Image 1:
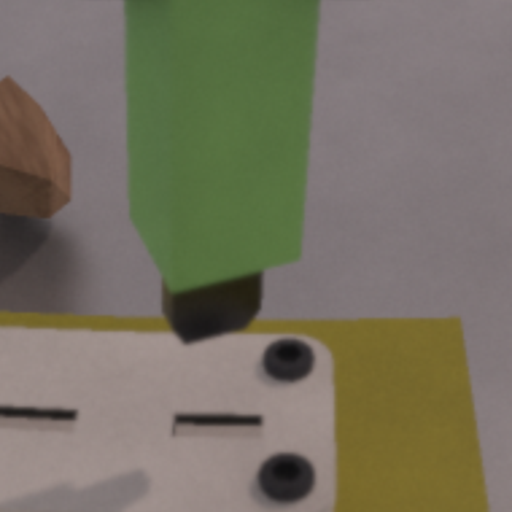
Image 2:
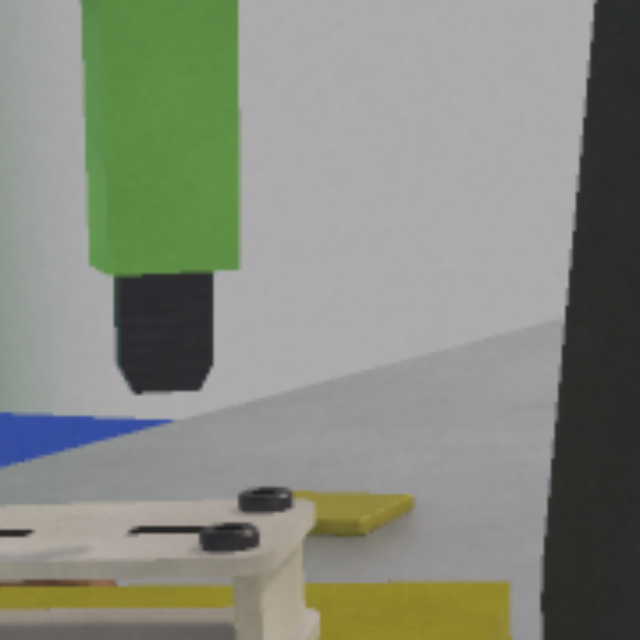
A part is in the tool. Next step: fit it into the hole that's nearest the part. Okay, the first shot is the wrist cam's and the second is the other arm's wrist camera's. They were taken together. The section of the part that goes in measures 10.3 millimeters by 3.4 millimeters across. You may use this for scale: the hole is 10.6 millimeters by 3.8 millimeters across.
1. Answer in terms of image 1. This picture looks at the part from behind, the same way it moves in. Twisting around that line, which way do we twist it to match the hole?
Clockwise.
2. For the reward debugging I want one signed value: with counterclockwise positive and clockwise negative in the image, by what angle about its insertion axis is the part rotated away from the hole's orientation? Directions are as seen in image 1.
26°
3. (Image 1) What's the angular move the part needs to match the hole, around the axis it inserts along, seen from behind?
26 degrees clockwise
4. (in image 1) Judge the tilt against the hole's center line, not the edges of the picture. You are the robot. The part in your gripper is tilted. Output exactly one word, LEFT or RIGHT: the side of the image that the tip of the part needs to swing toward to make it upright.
RIGHT
